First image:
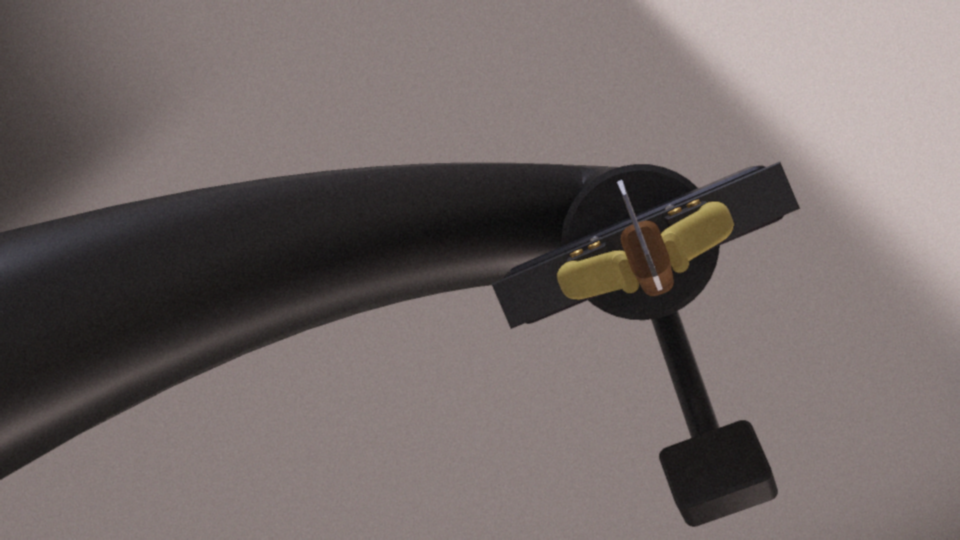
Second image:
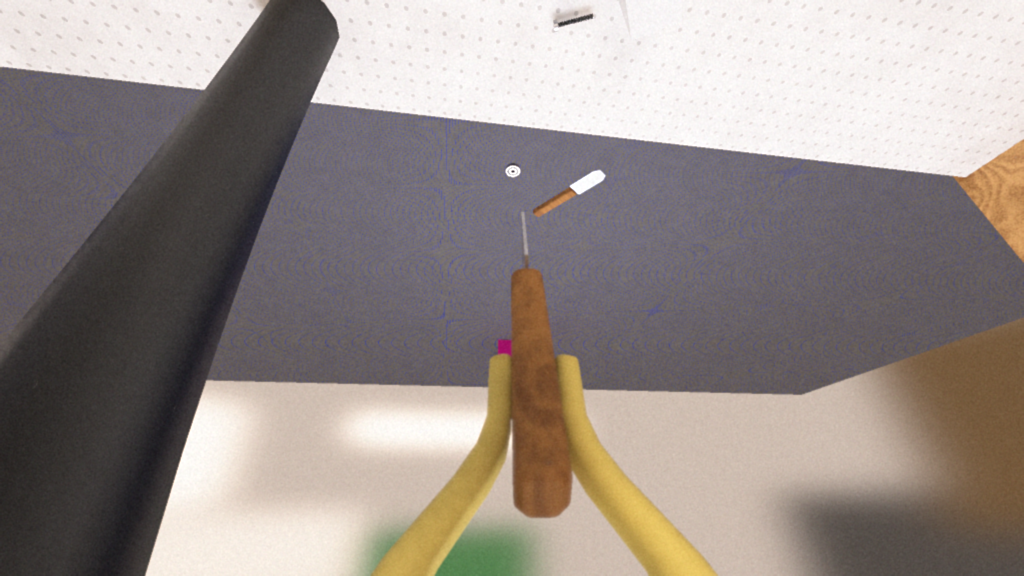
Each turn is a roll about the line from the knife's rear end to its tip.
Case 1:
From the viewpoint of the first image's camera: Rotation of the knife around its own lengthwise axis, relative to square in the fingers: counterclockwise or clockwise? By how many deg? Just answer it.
Clockwise, 3 degrees
